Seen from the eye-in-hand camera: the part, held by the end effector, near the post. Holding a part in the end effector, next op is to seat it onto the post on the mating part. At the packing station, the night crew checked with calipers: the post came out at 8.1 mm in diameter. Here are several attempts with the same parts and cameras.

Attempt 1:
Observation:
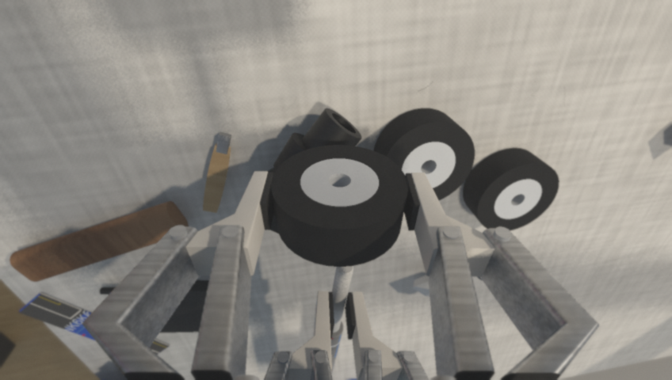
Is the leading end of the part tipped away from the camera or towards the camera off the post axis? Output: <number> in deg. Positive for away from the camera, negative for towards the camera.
1

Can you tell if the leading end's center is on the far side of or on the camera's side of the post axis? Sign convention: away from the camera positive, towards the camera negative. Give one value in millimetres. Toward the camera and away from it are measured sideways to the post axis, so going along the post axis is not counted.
-2.1

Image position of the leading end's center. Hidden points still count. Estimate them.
x=338, y=218

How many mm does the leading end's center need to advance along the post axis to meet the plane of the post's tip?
31.4 mm

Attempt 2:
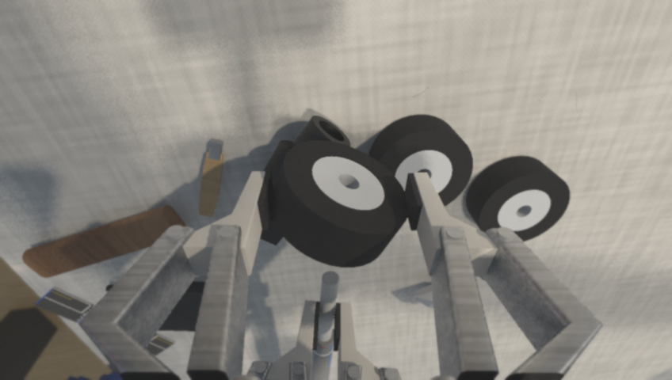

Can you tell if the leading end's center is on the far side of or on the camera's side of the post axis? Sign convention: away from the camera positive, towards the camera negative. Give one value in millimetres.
4.1

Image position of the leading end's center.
x=330, y=216

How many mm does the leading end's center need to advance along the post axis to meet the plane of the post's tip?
34.1 mm

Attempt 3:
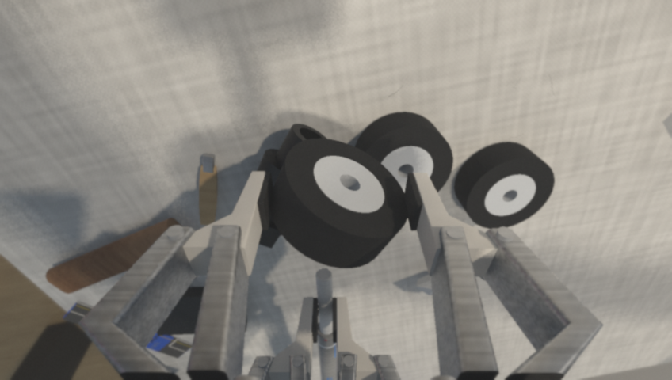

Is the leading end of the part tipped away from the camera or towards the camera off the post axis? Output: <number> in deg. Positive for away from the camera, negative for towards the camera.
4

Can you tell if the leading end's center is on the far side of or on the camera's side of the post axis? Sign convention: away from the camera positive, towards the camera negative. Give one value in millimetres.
-1.4

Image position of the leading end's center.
x=329, y=215

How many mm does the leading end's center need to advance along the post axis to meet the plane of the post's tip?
41.0 mm

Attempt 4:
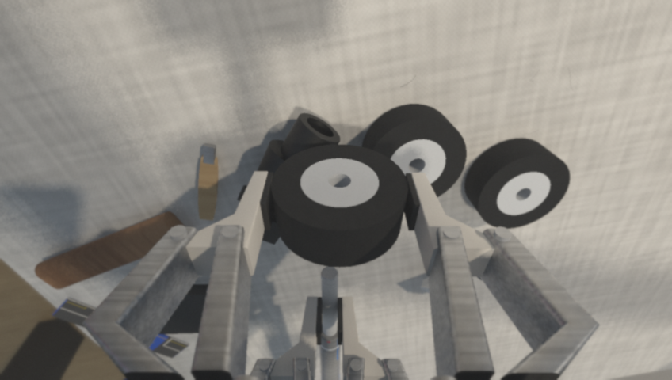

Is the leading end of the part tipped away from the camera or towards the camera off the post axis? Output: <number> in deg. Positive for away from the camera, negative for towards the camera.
0

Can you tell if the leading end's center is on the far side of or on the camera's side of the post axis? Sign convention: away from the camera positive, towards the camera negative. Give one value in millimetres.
2.8

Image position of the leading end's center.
x=338, y=218

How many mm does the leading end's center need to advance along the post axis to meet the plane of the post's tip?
32.5 mm

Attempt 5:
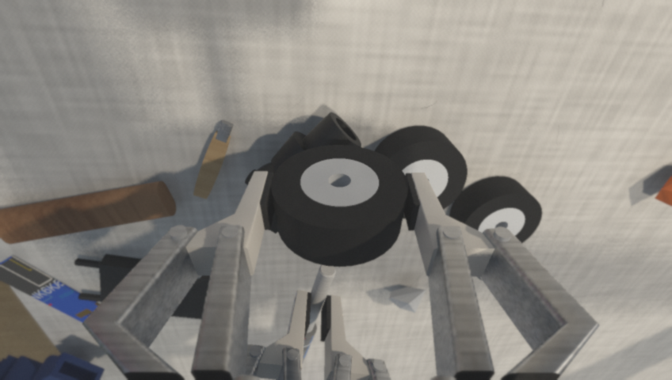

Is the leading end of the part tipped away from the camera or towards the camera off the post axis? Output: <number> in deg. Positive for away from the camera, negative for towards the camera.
4

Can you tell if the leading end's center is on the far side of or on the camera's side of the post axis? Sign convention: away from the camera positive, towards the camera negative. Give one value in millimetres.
-2.4

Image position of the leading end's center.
x=338, y=218

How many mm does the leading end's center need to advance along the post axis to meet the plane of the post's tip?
34.7 mm
